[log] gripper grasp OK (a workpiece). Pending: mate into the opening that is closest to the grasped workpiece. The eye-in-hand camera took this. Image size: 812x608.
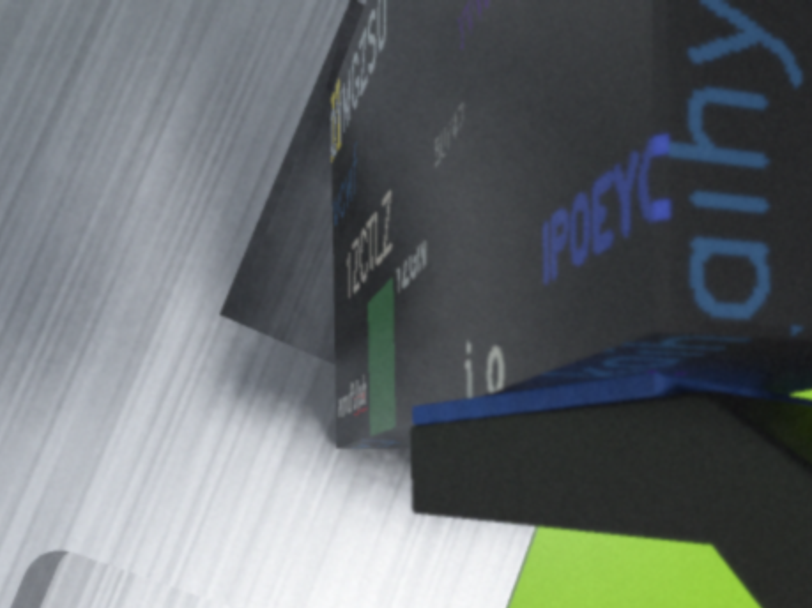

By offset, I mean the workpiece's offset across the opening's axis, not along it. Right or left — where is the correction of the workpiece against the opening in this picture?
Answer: Left
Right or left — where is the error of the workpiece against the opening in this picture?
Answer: Right
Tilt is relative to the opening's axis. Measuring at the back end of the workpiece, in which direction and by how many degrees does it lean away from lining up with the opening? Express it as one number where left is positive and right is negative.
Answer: -1.6°
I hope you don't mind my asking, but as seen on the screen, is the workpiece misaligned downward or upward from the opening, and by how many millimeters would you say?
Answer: Downward, 10.3 mm
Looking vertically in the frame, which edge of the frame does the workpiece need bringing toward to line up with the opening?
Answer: The top edge
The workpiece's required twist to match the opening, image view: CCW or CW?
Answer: CW
